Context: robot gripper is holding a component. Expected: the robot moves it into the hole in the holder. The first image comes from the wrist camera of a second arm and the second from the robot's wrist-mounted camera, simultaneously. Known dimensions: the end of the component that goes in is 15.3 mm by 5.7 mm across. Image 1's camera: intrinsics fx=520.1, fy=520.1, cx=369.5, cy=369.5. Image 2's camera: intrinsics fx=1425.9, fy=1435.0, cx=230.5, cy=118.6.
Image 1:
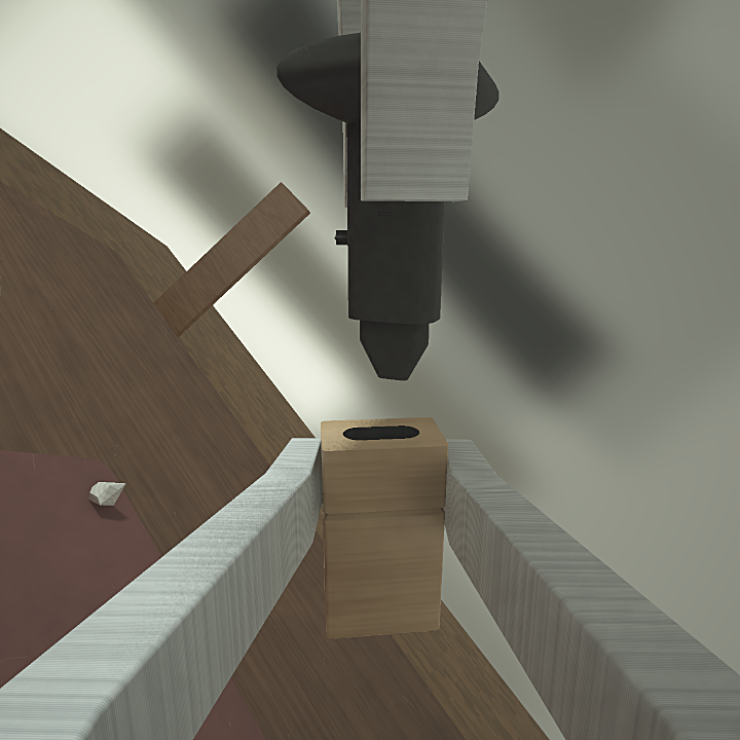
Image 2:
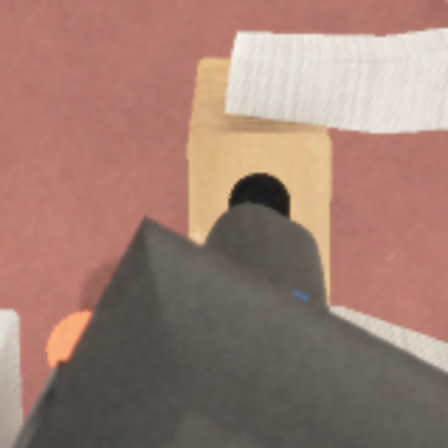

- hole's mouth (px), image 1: [381, 432]
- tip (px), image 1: [393, 378]
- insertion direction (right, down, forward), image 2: [0.00, -0.23, 0.97]
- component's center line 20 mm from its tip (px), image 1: [394, 286]
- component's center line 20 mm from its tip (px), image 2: [239, 318]
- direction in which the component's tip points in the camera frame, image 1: [0.00, 0.96, 0.27]
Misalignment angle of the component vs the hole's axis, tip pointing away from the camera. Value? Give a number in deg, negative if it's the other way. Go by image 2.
0
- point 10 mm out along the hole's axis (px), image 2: [261, 270]
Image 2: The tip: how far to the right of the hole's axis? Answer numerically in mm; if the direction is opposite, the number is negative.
-2
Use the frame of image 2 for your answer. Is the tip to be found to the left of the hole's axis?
yes
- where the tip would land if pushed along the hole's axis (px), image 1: [392, 428]
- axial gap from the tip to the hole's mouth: 12 mm
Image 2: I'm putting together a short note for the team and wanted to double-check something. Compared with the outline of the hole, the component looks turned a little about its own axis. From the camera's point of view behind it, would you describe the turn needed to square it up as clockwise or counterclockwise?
Counterclockwise
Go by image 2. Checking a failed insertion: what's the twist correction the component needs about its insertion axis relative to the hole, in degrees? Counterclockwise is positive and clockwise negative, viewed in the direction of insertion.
29°
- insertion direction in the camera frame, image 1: [0.00, 0.96, 0.27]
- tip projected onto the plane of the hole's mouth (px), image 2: [238, 219]
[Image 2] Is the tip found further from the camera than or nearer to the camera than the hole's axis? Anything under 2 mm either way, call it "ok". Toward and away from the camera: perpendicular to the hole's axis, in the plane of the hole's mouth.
nearer
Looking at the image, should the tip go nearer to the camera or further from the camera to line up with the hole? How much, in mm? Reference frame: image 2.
further, 3 mm
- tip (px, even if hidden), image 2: [239, 251]
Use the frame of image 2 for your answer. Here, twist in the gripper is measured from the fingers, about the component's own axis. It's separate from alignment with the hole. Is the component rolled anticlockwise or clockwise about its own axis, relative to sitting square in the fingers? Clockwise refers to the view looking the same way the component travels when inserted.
clockwise
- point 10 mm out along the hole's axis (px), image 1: [381, 389]
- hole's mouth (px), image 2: [259, 241]
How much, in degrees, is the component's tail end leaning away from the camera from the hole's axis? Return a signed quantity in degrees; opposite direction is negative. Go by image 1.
0
